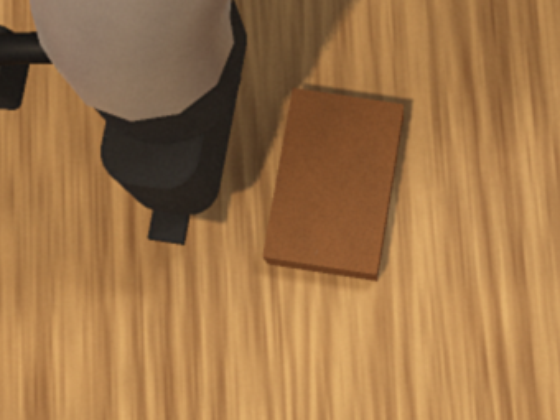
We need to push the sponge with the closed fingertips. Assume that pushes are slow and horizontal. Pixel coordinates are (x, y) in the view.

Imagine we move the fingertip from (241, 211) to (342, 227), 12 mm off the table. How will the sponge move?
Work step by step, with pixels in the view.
In the view, it goes mostly right.
The center of mass is at (335, 185).
The push's line passes below the center of mass.
Pushing right, below the center of mass, turns it counterclockwise.
Answer: It slides, and turns counterclockwise by about 30° (seen from above).
